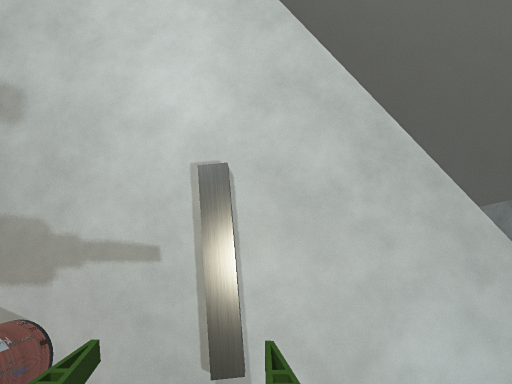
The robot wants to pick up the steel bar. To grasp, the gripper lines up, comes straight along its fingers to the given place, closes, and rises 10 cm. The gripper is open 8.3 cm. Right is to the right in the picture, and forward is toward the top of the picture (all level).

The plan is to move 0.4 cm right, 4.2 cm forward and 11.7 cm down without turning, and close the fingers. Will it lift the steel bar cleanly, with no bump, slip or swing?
Yes.
